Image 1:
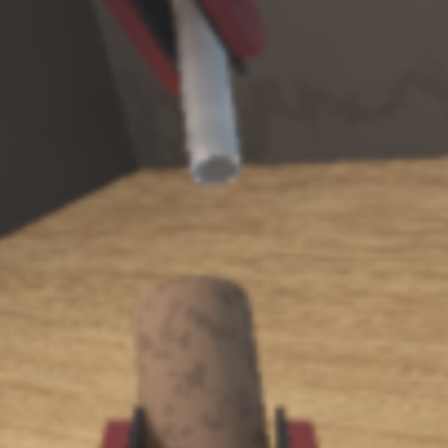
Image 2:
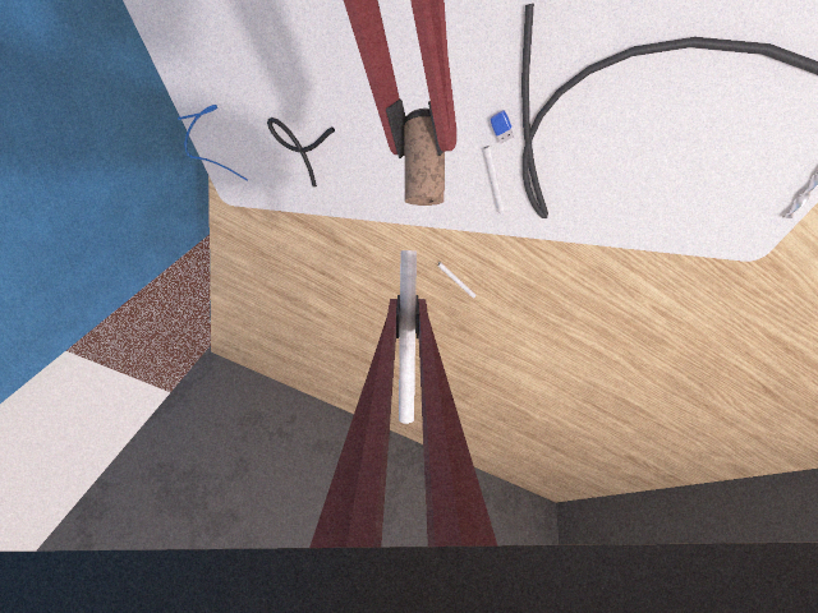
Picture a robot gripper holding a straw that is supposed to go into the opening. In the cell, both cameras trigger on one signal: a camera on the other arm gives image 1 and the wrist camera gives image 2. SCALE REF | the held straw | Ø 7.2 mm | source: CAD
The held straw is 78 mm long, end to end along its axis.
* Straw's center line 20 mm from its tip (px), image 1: (203, 67)
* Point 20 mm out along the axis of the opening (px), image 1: (177, 196)
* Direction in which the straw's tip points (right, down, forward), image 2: [0.02, -0.99, -0.10]
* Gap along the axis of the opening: 22 mm
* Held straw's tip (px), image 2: (408, 251)
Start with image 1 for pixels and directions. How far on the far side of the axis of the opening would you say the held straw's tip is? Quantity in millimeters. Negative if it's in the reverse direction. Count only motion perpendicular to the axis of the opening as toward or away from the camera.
-3
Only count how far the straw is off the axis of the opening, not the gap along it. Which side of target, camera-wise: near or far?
Near.
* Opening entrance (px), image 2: (424, 201)
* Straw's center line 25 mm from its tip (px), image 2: (407, 307)
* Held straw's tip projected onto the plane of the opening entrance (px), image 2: (408, 201)
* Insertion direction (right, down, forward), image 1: [0.10, 0.91, -0.40]
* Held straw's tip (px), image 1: (216, 171)
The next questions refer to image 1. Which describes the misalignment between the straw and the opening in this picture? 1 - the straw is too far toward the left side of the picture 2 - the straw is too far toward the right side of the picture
2
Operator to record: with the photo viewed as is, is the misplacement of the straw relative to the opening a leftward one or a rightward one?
Rightward
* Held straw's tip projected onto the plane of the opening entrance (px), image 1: (232, 293)
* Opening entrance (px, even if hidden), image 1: (190, 309)
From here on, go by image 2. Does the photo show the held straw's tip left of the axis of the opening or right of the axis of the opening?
Left
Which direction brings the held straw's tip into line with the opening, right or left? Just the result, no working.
Right
